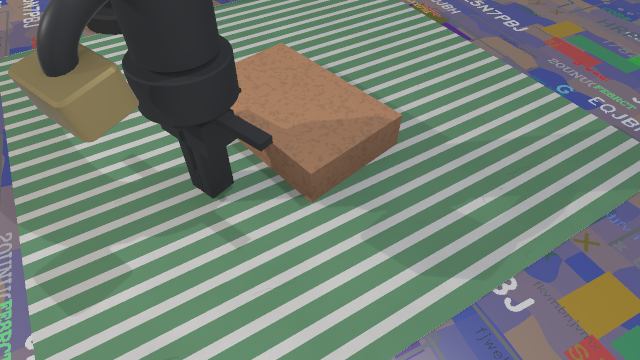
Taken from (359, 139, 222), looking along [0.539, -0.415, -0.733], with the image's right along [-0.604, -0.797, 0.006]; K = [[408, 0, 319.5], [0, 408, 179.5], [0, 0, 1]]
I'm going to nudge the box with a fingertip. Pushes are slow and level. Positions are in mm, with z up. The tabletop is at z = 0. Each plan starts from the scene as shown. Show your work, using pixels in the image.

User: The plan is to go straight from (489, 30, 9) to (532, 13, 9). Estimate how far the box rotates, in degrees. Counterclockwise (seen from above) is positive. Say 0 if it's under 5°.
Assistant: Center of mass: (294, 111)
Path: (330, 212) to (312, 164)
The line of the push goes through the center of mass.
That leaves almost no lever to turn it.
Answer: 0

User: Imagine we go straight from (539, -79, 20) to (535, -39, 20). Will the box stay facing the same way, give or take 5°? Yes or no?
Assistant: Center of mass: (294, 111)
Path: (397, 102) to (364, 122)
Looking along the push, its line passes 53 mm left of the center of mass.
Pushing on the left turns it clockwise.
Answer: No
